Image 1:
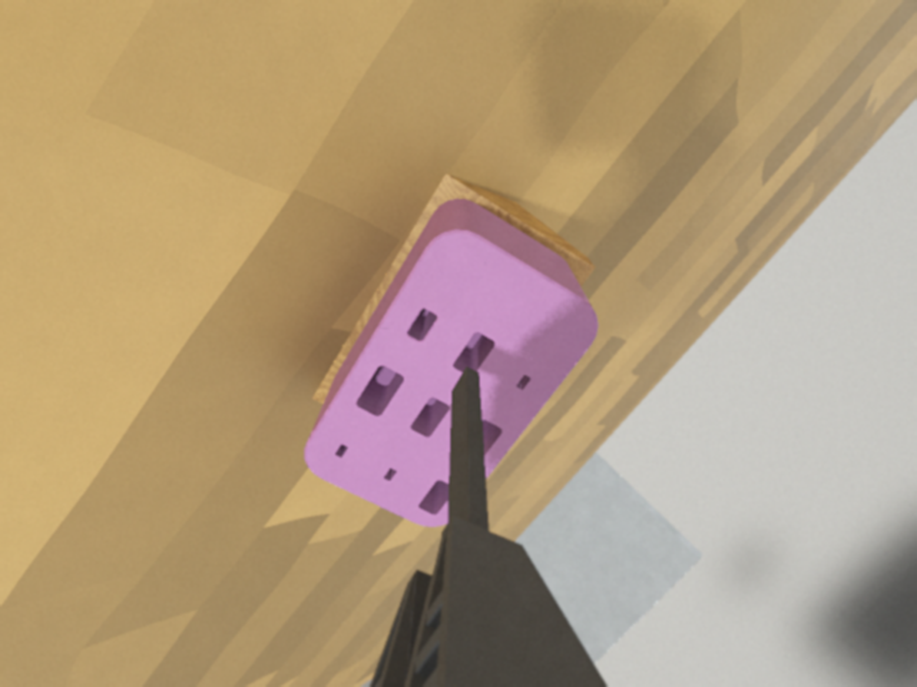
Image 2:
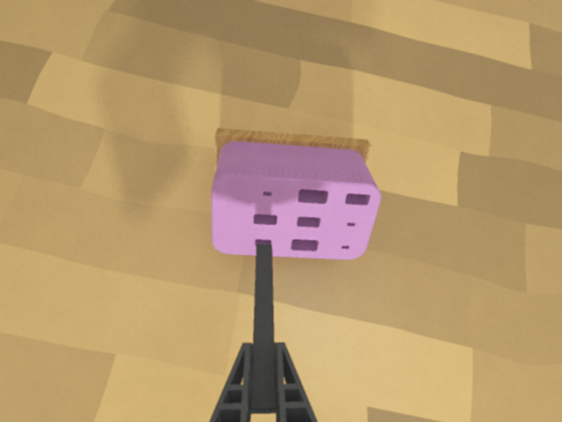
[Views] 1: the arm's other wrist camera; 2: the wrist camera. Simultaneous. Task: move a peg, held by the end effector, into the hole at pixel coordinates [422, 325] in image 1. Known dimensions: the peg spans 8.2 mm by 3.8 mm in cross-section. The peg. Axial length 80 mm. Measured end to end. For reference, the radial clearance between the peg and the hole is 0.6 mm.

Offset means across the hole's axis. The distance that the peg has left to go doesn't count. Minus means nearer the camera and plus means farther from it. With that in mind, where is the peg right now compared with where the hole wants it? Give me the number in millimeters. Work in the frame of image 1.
+6 mm
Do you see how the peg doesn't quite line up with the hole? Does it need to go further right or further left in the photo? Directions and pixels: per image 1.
It needs to go further left.
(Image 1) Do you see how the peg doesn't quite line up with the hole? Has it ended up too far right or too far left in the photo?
It's ended up too far right.
